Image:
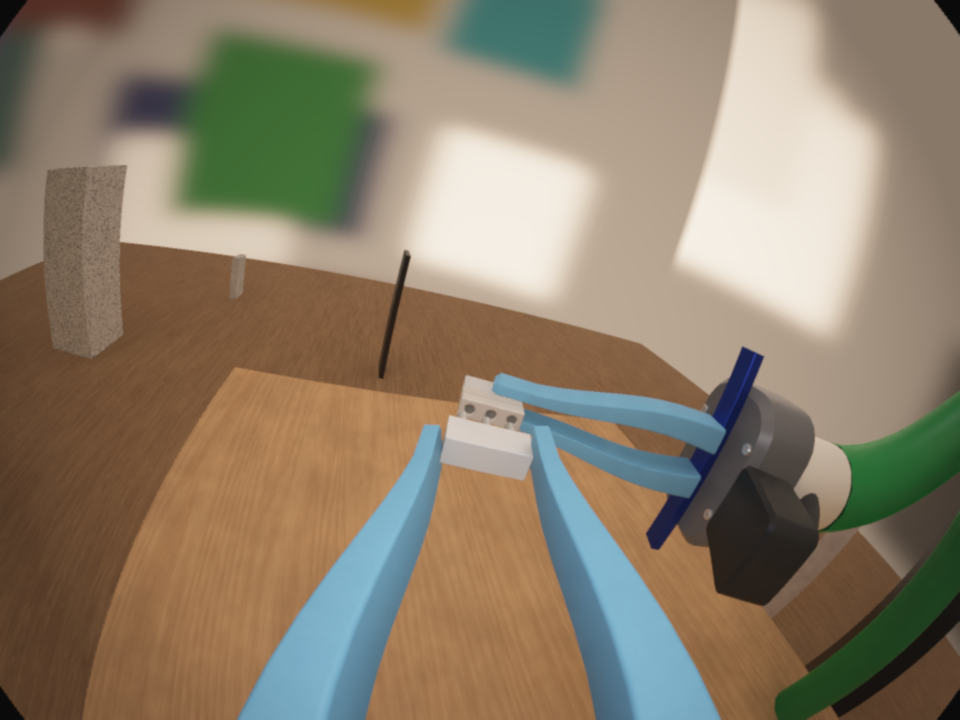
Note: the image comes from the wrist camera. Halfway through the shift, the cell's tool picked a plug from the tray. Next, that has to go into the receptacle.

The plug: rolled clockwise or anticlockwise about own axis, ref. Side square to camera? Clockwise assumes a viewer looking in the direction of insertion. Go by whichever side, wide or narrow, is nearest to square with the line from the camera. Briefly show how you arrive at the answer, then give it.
Across its leading end, its midline runs from (458, 414) to (513, 427)
Square to the camera, that would run from (457, 421) to (514, 420)
So it's rolled about 17° clockwise
So: clockwise
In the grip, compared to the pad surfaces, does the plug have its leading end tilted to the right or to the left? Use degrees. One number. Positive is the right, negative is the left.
-1
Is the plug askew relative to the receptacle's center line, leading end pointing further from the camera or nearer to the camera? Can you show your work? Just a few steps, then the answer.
If it were straight, the plug would be seen about 27° from end-on
It's seen about 29° from end-on
Its back end leans 29 - 27 = 2° further from the camera, so its leading end points nearer to the camera
So: nearer
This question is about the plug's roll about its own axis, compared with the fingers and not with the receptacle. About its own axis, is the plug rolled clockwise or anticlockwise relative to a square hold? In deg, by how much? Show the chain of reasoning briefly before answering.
Across its leading end, its midline runs from (458, 414) to (513, 427)
Square in the fingers, that would run from (457, 420) to (514, 421)
So it's rolled about 15° clockwise
So: clockwise, 15°
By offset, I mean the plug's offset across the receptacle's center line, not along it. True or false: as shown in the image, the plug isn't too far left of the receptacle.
False
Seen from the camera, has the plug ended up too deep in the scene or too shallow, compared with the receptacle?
Too shallow
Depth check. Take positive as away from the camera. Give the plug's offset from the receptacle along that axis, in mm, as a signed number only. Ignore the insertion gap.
-3.7
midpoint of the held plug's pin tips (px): (485, 421)
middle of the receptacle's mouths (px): (490, 415)
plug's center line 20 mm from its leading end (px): (486, 455)
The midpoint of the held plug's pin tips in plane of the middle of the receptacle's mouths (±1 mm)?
no
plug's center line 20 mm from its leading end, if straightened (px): (485, 453)
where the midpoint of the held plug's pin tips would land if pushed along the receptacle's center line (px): (486, 405)
